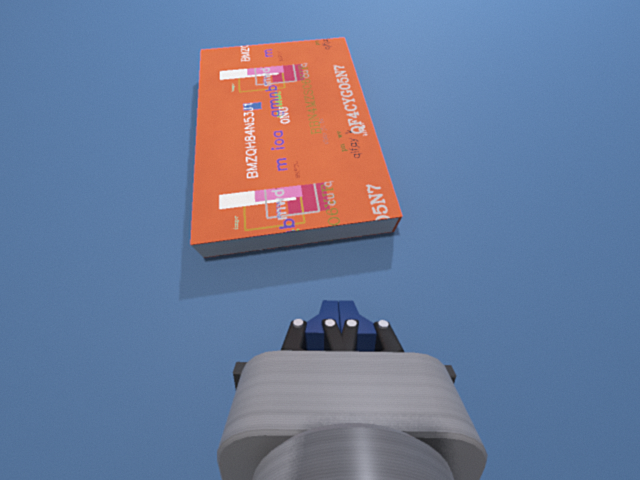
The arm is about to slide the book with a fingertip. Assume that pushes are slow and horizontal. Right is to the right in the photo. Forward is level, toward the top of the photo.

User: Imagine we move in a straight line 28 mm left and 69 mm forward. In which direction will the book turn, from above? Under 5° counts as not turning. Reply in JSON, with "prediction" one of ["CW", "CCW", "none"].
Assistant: {"prediction": "none"}

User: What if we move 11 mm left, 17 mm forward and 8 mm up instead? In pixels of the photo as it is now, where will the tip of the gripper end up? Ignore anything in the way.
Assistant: [318, 277]

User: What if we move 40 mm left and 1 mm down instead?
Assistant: [266, 311]

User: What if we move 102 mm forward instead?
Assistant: [333, 167]
